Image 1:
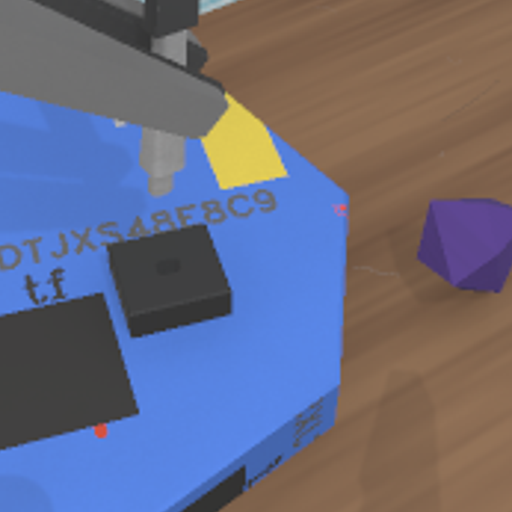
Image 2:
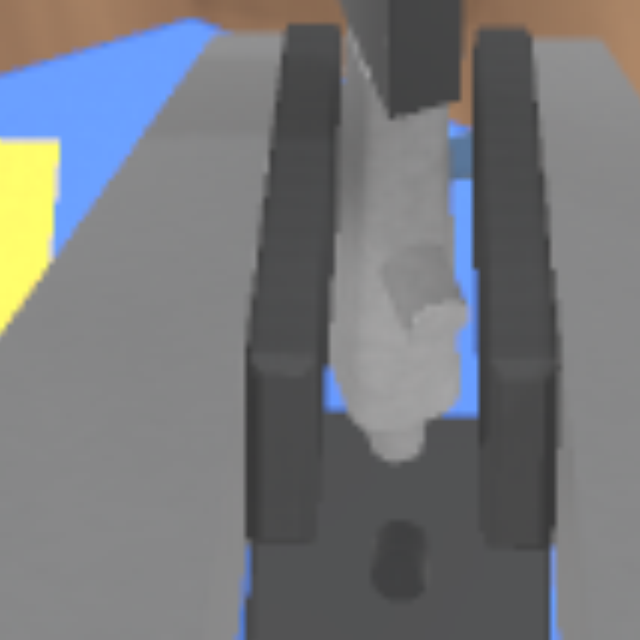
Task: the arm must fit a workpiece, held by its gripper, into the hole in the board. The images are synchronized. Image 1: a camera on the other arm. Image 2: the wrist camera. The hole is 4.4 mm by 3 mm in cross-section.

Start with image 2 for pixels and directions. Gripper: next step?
Swing the workpiece's rear end 3° right and 6° to the near side, pivoting on its lower end. Roll it 20° clockwise, as seen from its rear end. Move the workpiece 1.3 mm right. Then slide it straight in.

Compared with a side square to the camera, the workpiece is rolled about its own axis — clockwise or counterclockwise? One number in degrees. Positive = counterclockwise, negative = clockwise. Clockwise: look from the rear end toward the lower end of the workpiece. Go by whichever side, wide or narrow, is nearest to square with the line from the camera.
19

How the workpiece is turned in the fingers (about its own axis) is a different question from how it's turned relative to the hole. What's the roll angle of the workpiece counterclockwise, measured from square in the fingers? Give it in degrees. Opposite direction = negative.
20
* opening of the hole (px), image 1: (168, 266)
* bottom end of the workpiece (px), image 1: (160, 189)
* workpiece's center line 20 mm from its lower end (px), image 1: (167, 80)
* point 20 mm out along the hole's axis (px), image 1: (162, 179)
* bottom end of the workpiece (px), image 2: (391, 427)
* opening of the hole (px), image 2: (400, 560)
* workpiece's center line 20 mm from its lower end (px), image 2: (394, 175)
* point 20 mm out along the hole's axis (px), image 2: (424, 393)
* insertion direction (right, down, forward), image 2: [-0.05, 0.50, 0.86]
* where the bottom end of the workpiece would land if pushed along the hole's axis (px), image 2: (374, 562)
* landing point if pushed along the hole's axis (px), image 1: (165, 260)
